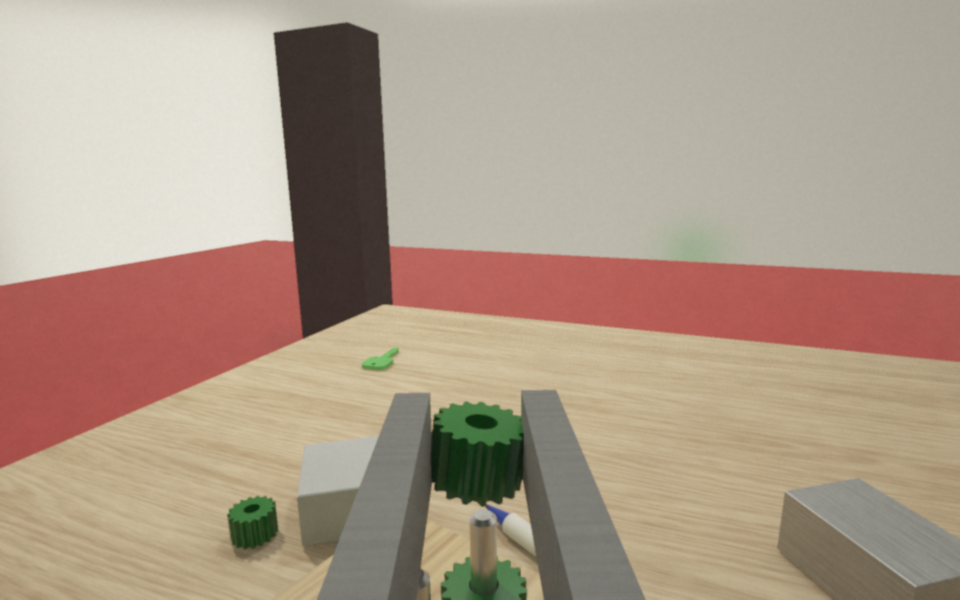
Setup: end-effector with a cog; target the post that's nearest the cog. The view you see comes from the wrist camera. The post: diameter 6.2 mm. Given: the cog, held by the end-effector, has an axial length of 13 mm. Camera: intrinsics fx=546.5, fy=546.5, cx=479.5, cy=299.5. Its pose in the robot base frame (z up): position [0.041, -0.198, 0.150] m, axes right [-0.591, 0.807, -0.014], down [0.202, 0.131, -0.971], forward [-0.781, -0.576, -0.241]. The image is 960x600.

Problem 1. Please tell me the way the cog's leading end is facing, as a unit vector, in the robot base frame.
[0.08, -0.09, -0.99]
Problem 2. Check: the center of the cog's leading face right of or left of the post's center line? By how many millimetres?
1.7 mm left
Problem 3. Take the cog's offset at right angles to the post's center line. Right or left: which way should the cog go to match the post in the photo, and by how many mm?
Right, 1.7 mm
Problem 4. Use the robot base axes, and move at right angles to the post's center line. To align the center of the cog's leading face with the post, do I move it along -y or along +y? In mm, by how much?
0.4 mm -y
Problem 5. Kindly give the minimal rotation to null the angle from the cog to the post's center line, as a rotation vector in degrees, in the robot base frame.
[5, 5, 0]
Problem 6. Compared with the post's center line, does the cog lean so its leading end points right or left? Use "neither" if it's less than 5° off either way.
Left
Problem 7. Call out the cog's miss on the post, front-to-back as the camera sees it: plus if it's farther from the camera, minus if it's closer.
-2.8 mm
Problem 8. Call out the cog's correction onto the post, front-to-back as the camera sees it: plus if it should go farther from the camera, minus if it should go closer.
+2.8 mm
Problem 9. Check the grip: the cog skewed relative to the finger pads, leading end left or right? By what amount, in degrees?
7° left
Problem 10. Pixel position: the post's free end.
(482, 514)
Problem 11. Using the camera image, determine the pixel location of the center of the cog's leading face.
(474, 478)
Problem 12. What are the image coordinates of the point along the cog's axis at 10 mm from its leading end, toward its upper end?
(479, 436)
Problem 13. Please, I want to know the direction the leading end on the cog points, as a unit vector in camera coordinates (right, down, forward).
[-0.11, 0.97, 0.23]
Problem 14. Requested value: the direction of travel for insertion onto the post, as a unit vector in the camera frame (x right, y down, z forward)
[0.01, 0.97, 0.24]
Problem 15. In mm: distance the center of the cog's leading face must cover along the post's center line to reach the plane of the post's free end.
11.0 mm
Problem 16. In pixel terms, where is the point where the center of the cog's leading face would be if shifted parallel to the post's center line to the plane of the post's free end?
(475, 522)
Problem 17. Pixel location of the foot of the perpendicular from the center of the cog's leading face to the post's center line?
(482, 470)
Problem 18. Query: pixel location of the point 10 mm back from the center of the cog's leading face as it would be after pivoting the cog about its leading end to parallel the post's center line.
(473, 436)
